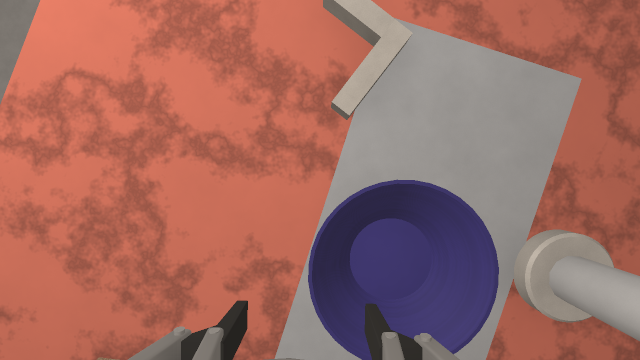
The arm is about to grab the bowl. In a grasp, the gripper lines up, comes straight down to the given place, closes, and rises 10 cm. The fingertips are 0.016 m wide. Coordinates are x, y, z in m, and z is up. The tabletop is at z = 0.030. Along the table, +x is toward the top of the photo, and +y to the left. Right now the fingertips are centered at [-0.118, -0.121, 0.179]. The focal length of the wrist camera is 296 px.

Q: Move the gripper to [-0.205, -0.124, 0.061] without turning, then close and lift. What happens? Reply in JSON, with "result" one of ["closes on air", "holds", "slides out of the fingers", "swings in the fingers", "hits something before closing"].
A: {"result": "hits something before closing"}

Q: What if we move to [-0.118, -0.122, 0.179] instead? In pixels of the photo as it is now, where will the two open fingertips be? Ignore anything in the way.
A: [248, 314] and [365, 317]

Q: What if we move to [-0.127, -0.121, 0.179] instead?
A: [247, 331] and [364, 334]

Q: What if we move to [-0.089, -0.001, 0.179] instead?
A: [31, 262] and [148, 265]

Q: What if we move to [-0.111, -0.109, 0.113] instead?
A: [253, 264] and [336, 267]

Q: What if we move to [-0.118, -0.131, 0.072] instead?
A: [287, 259] and [358, 260]

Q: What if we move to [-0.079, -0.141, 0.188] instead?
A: [282, 248] and [407, 252]

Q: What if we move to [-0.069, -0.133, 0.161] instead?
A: [274, 221] and [380, 224]

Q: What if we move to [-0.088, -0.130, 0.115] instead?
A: [279, 236] and [364, 238]
